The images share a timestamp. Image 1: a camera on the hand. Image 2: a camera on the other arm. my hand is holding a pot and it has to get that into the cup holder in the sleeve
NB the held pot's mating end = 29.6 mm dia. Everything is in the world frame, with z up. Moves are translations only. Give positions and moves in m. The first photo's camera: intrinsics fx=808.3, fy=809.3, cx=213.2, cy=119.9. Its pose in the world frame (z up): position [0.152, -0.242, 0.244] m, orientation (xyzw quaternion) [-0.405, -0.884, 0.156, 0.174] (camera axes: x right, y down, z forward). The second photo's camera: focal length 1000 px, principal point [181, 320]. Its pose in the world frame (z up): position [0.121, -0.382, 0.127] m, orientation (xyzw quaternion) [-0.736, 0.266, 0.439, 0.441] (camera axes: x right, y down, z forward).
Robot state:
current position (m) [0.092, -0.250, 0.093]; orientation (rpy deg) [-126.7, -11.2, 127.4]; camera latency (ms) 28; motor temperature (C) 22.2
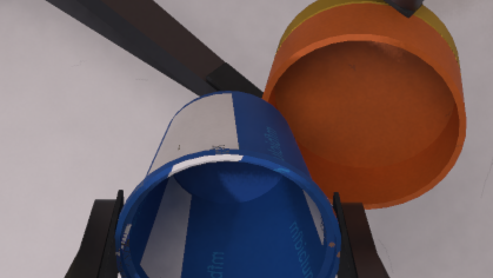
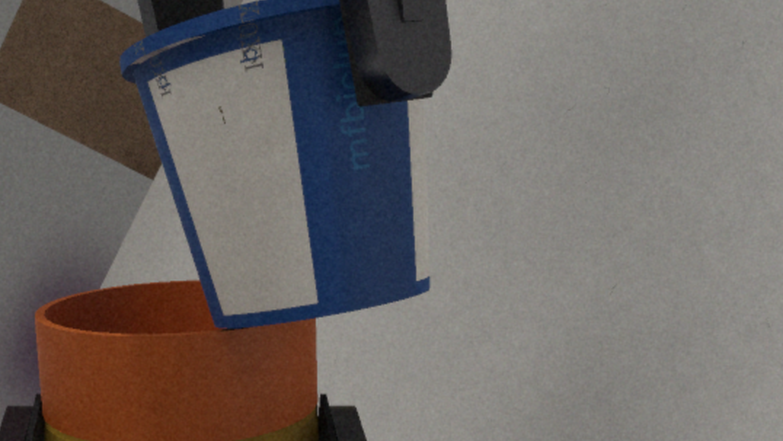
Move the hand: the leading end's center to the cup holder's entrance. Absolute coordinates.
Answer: [0.074, -0.230, 0.106]
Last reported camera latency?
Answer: 28 ms
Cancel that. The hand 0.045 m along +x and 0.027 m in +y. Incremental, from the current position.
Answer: [0.045, 0.027, 0.000]
